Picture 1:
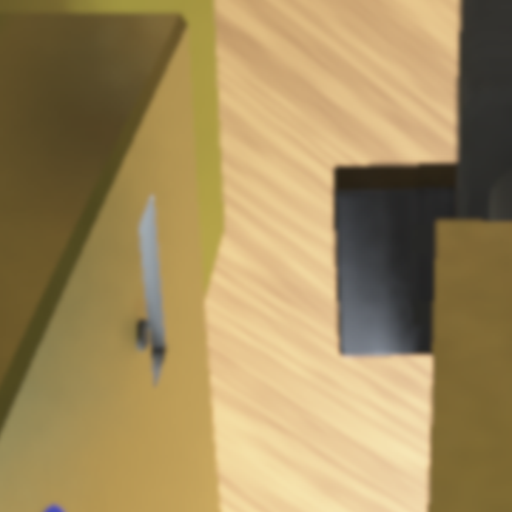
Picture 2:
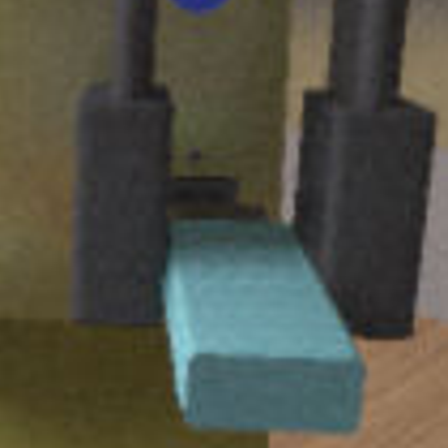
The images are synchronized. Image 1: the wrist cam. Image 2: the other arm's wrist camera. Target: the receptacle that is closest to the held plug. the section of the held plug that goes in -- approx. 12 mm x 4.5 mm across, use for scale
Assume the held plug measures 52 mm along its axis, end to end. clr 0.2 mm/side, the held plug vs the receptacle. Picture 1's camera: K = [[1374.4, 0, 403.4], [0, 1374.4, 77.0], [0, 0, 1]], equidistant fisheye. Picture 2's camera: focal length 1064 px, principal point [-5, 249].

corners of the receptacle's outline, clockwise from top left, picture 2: [150, 175], [238, 176], [237, 210], [149, 209]
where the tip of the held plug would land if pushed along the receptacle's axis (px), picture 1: [153, 258]
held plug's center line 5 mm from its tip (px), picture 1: [412, 260]
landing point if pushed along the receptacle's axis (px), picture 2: [208, 198]
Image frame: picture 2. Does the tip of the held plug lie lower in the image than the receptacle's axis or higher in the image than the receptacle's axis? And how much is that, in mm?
lower, 0.7 mm
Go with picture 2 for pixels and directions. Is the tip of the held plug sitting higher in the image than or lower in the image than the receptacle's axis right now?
lower
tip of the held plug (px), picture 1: [335, 262]
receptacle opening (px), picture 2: [193, 192]
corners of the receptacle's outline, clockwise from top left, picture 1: [153, 191], [166, 351], [154, 391], [139, 226]
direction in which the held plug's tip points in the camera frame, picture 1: [-1.00, 0.03, -0.03]
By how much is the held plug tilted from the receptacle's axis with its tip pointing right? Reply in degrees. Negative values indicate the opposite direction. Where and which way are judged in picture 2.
-1
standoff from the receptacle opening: 12.0 mm
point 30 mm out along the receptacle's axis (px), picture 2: [209, 249]
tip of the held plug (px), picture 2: [215, 218]
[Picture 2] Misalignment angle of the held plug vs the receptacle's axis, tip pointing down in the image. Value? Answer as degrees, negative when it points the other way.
-3
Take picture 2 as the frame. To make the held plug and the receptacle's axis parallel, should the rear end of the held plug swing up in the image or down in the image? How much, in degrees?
up, 3°
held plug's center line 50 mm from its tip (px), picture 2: [270, 385]
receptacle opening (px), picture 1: [153, 292]
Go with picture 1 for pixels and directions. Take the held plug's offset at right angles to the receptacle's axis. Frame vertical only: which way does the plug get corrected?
Toward the bottom
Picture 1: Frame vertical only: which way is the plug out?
Toward the top
